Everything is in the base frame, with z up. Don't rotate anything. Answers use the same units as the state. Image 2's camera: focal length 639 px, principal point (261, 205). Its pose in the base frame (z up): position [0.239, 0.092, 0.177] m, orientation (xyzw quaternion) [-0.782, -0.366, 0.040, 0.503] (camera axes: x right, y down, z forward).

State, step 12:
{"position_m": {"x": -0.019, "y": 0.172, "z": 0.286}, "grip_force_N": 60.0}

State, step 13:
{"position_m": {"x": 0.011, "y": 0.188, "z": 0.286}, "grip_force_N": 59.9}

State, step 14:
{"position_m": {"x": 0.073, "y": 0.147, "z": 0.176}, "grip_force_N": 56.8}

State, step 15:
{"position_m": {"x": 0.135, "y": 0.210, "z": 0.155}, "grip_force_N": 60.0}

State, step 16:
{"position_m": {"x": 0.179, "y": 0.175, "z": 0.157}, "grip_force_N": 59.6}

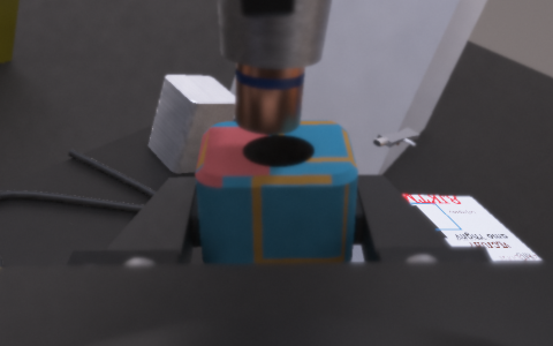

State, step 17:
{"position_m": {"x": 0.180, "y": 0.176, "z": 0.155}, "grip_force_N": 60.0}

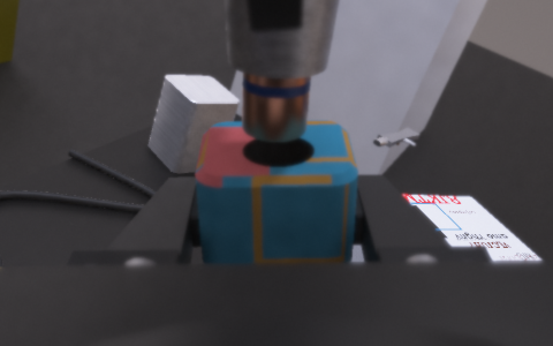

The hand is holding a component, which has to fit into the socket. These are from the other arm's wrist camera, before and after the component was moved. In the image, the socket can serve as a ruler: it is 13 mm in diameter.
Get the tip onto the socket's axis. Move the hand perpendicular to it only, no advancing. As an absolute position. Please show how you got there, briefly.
Now at {"x": 0.180, "y": 0.176, "z": 0.155}
Move by {"x": 0.000, "y": 0.001, "z": 0.000}
x: 0.180 + 0.000 = 0.180
y: 0.176 + 0.001 = 0.177
z: 0.155 + 0.000 = 0.155
So: {"x": 0.180, "y": 0.177, "z": 0.155}

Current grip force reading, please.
60.0 N

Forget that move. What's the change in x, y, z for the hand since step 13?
{"x": 0.169, "y": -0.012, "z": -0.131}
